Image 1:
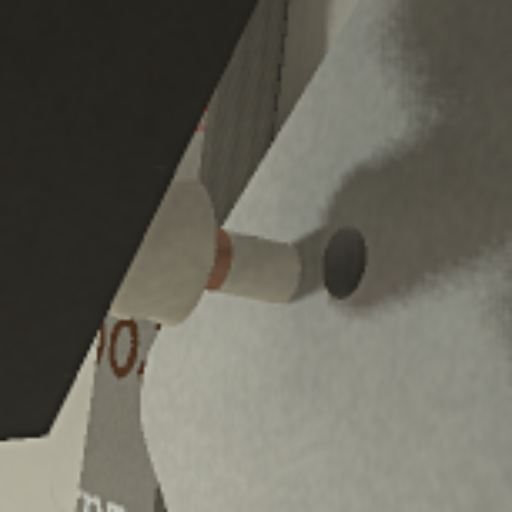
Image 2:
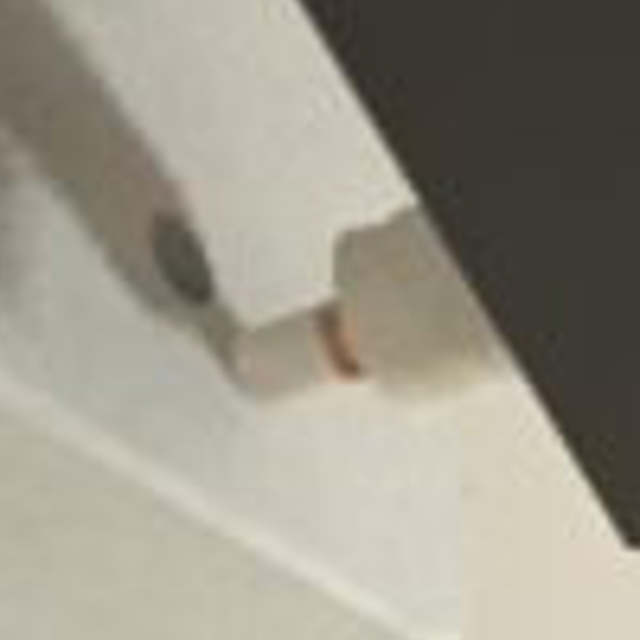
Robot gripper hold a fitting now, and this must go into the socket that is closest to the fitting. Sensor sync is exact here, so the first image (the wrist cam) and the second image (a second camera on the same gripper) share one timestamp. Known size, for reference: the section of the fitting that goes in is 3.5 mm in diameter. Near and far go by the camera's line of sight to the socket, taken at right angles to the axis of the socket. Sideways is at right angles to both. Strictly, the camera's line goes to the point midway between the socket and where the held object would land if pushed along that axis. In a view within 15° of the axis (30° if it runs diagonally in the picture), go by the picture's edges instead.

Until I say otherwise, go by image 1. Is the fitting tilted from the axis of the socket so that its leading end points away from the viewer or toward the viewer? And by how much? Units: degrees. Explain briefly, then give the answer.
Leading end at [284, 274]
10 mm back along its center line: [126, 242]
If it were straight, that would be at [128, 245]
The difference has a component of 3.1 px away from the viewer
At about 8.49 px/mm, that's 3.1 / 8.49 = 0.4 mm
Its back end leans asin(0.4 / 10) = 2° that way, so its leading end points toward the viewer
Answer: 2° toward
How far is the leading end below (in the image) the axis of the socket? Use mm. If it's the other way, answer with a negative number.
1.3
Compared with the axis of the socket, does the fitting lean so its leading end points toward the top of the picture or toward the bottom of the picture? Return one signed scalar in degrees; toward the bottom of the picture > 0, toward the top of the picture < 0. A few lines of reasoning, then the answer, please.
Leading end at [284, 274]
10 mm back along its center line: [126, 242]
If it were straight, that would be at [128, 245]
The difference has a component of 2.2 px toward the top of the picture
At about 18.52 px/mm, that's 2.2 / 18.52 = 0.1 mm
Its back end leans asin(0.1 / 10) = 1° that way, so its leading end points toward the bottom of the picture
Answer: 1
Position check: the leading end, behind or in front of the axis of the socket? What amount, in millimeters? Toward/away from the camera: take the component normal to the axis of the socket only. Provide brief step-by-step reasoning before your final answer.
Image 1: leading end at [284, 274], socket at [343, 262]
Image 2: leading end at [256, 371], socket at [182, 259]
Let g be the gap along the axis, d the offset away from image 1's camera, and s the offset downward in image 1
s ≈ 1.3 mm
In image 1 it looks 3.2 mm out along the axis: 0.82 g + 0.58 d - 0.01 s = 3.2
In image 2 it looks 5.3 mm across the axis (down is positive): 1.0 d + 0.08 s = 5.3
Solving: g = 0.2 mm, d = 5.2 mm
Answer: 5.2 mm behind
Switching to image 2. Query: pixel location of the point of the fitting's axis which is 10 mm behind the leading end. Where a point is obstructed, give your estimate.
[452, 302]
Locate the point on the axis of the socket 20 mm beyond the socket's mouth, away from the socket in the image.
[598, 76]
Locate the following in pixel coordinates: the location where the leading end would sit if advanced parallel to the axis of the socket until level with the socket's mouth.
[252, 373]
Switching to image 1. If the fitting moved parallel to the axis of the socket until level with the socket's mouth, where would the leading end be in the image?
[287, 274]
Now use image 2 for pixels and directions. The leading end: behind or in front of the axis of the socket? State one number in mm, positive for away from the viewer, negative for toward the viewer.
1.1
